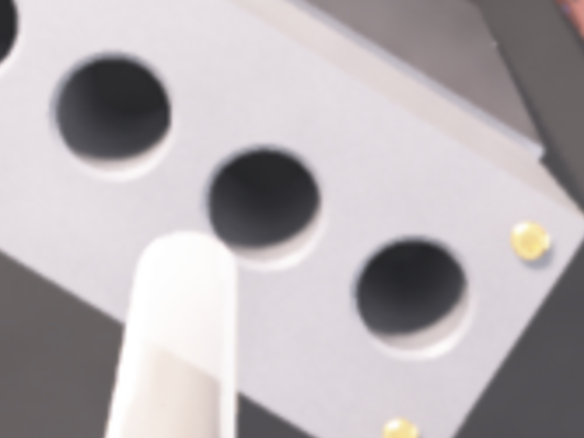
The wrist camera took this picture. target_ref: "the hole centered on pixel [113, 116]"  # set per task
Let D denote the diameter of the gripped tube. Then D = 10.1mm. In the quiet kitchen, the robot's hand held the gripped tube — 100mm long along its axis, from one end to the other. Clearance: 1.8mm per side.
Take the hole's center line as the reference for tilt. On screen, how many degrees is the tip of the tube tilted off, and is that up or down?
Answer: 6°, up
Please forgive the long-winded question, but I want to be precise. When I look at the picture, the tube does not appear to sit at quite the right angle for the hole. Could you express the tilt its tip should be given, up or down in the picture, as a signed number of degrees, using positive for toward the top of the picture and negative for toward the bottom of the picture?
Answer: -6°
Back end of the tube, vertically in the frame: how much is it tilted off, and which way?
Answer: 6°, down
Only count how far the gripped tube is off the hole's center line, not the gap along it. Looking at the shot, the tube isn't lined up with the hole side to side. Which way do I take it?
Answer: Left
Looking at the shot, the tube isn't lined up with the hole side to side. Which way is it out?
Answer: Right
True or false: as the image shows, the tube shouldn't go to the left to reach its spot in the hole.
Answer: False
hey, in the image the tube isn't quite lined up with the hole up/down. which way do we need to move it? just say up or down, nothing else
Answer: up
